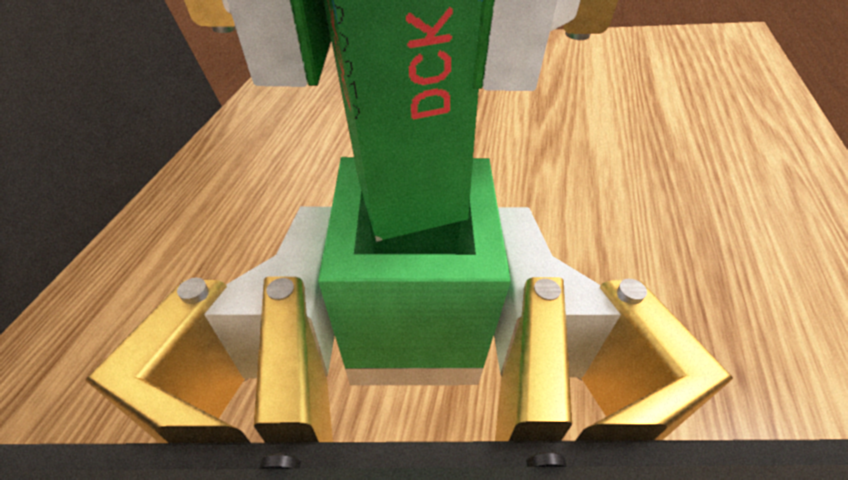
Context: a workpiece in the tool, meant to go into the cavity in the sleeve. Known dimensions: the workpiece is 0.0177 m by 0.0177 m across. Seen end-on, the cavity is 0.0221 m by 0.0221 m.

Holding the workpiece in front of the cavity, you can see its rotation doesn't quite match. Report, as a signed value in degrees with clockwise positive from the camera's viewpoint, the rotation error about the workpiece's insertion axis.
-16 degrees

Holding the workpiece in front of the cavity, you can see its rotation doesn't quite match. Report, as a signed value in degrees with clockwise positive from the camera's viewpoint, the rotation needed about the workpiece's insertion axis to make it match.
+16 degrees

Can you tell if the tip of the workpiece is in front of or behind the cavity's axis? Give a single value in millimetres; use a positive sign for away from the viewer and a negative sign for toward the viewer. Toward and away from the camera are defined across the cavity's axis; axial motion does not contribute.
2.1

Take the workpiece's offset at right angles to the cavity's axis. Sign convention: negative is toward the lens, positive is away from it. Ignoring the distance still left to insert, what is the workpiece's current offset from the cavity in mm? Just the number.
2.1

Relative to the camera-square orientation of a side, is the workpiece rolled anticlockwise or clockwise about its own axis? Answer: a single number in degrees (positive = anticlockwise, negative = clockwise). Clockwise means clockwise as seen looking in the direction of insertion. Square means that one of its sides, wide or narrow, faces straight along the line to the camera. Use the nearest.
13

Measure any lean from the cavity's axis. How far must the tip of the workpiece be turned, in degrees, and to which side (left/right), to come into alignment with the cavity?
2 degrees, left

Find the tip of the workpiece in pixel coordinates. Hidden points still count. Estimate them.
(410, 200)

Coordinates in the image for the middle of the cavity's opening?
(415, 210)

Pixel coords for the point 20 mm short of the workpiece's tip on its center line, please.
(404, 113)

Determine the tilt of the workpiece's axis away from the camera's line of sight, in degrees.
45

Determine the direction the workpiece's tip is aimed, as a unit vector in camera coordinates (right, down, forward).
[0.02, 0.63, 0.77]

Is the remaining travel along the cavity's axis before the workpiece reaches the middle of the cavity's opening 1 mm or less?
Yes

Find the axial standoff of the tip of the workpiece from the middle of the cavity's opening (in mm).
0.5

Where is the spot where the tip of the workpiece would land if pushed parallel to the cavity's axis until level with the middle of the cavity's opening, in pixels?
(410, 202)

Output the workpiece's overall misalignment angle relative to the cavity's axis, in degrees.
3
